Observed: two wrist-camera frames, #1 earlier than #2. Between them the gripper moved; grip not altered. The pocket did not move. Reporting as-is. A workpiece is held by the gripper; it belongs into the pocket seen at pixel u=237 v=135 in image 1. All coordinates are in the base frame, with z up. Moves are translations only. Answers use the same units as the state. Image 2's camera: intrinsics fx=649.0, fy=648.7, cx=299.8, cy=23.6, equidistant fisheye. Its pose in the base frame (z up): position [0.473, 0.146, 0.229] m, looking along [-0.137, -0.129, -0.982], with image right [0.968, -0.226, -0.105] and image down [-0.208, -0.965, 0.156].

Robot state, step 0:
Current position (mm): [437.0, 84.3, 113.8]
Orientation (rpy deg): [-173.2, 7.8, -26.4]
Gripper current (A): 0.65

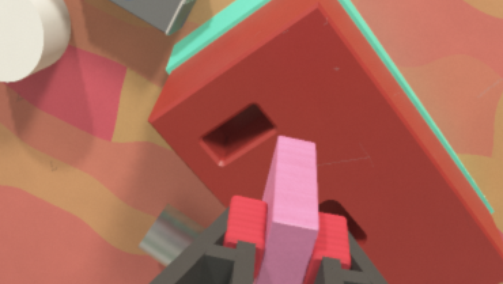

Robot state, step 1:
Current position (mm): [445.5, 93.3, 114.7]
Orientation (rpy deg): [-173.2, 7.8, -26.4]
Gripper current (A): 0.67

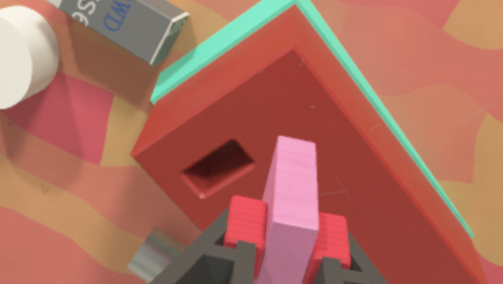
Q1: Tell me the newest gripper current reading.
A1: 0.67 A

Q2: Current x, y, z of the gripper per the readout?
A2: [445.5, 93.3, 114.7]

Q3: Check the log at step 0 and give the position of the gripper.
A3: [437.0, 84.3, 113.8]
